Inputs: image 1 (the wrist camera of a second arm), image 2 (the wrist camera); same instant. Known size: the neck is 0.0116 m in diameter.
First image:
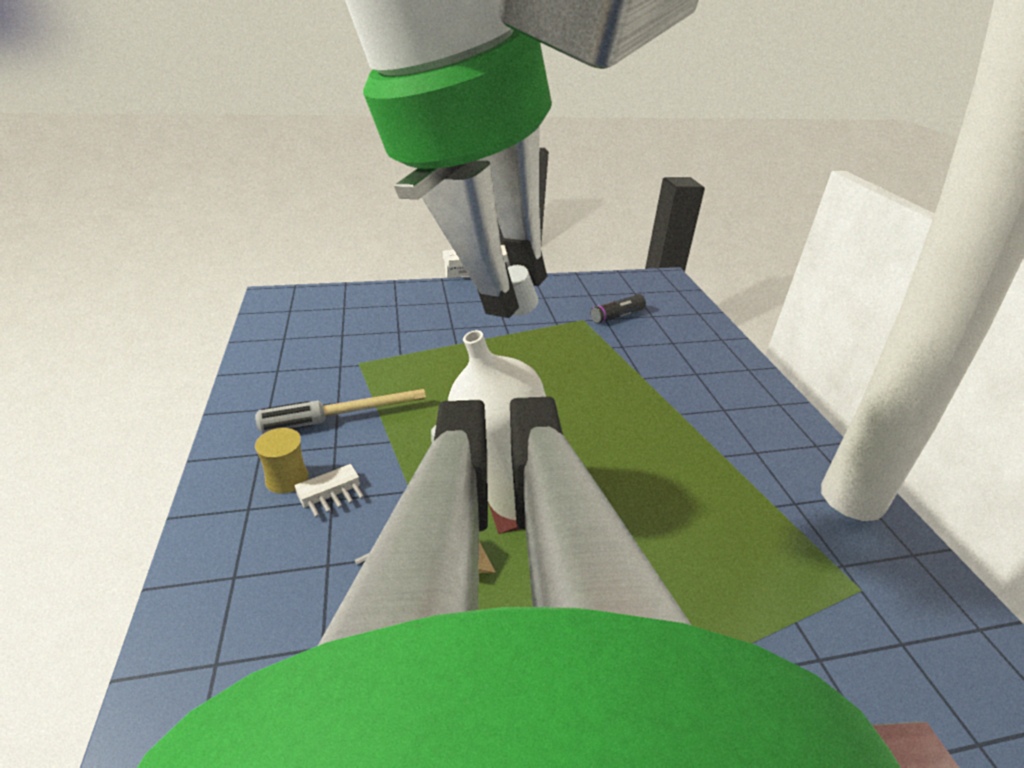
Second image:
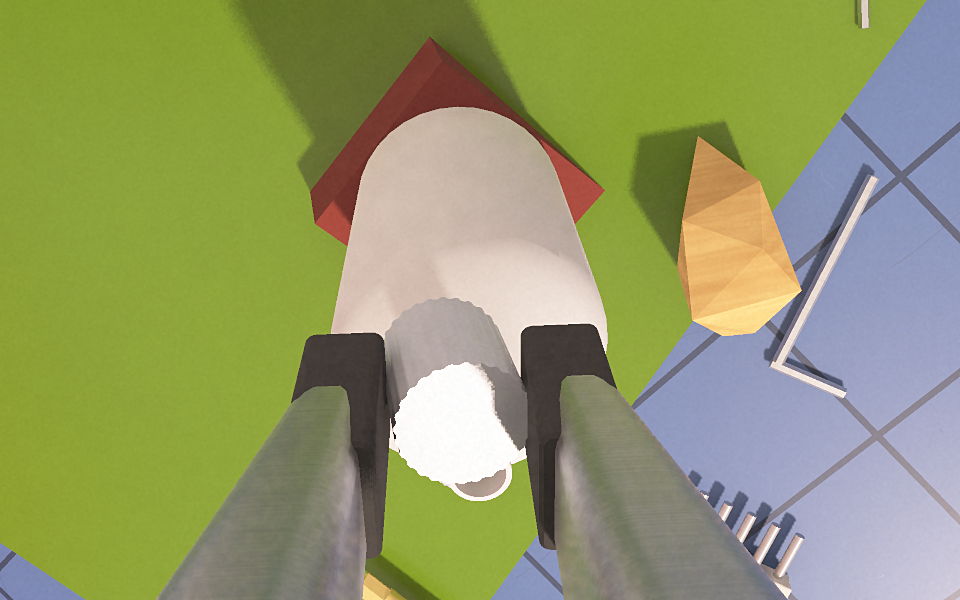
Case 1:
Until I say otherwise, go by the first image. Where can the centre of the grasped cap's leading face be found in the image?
(522, 304)
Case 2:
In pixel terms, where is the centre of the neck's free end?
(472, 336)
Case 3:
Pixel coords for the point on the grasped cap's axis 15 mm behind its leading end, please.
(513, 282)
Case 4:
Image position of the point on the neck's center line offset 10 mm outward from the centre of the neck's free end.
(467, 322)
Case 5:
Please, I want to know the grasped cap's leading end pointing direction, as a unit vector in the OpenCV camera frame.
[0.31, 0.63, 0.71]
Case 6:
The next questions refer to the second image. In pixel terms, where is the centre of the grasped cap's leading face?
(441, 353)
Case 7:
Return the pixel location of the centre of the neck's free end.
(479, 475)
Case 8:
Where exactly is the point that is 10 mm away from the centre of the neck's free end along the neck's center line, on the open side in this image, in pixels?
(482, 510)
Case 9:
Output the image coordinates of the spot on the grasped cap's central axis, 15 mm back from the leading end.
(459, 409)
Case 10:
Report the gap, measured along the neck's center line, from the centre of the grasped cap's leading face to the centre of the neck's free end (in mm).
25.5 mm
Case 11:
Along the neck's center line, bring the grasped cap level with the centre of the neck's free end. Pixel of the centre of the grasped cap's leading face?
(440, 277)
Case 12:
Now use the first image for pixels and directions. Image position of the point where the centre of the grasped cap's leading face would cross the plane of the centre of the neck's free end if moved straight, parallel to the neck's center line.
(533, 342)
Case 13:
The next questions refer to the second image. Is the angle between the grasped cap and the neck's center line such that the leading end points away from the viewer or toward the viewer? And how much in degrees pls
0°
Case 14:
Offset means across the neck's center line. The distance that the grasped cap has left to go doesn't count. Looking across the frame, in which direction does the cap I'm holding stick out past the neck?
To the left.
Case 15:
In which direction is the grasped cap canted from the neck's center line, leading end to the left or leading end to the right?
Left
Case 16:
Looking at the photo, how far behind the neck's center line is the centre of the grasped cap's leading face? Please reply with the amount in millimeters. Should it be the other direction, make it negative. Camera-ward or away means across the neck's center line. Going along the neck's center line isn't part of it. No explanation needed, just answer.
-38.9
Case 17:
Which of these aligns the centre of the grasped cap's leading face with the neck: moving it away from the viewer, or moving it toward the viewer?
Away
